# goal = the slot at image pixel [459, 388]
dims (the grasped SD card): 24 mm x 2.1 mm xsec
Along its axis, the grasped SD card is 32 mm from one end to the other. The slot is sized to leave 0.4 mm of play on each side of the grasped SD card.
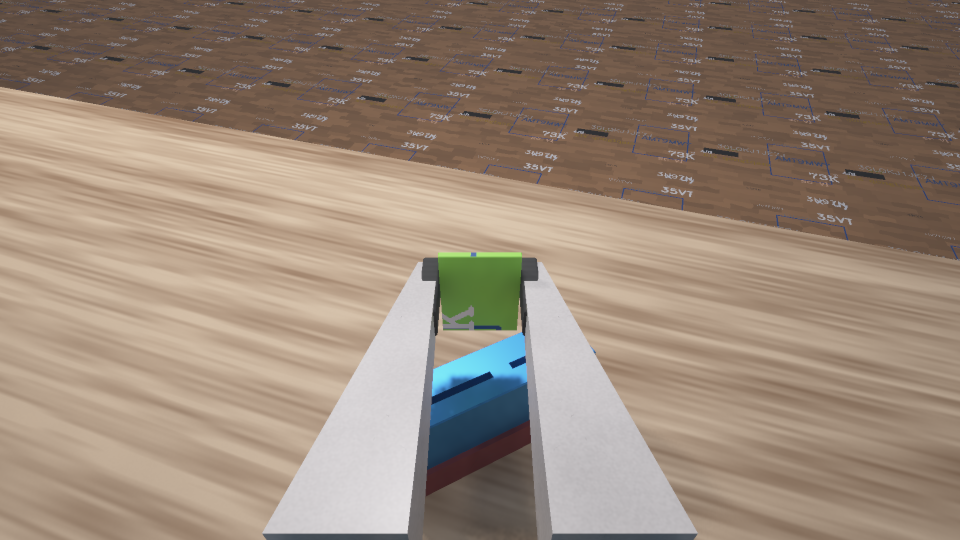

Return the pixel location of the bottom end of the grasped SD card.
(479, 328)
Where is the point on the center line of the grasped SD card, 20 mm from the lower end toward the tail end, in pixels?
(479, 284)
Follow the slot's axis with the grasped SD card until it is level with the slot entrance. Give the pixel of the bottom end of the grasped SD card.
(479, 358)
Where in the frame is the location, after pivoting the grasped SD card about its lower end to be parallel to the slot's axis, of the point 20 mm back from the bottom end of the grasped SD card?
(479, 284)
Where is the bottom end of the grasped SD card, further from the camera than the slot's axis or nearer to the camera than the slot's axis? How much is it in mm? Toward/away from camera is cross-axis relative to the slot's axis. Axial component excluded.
12.2 mm further
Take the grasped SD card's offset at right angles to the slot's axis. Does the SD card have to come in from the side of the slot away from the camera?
Yes
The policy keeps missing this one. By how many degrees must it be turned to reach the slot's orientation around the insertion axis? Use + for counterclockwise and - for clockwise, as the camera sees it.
28°
